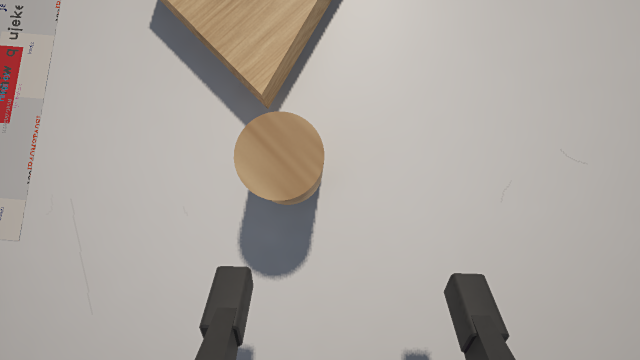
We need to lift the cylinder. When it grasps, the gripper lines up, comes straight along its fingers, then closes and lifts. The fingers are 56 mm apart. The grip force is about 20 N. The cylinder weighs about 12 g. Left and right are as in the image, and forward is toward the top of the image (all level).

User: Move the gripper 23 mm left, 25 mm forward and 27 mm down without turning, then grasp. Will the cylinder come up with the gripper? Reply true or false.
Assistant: false
